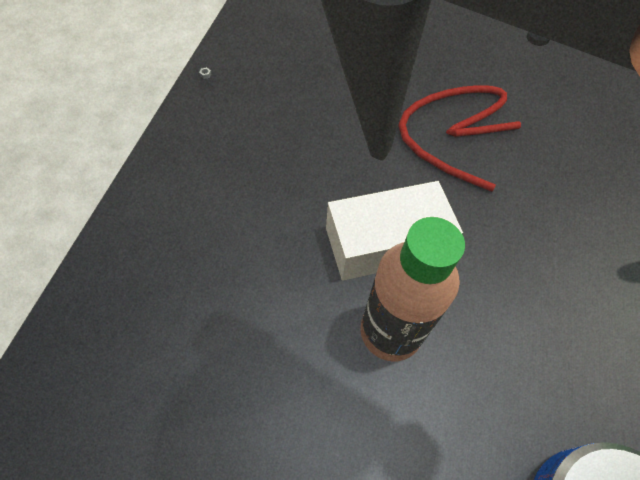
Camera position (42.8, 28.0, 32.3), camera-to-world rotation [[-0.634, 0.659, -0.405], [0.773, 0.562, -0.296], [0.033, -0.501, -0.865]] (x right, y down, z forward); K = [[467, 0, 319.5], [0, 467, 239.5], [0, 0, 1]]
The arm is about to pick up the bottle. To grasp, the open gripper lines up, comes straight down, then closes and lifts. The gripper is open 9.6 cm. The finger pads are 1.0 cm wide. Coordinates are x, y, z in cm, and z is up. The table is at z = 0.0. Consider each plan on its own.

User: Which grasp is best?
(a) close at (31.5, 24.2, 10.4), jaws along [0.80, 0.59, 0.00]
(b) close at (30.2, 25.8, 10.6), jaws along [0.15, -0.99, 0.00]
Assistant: (b)
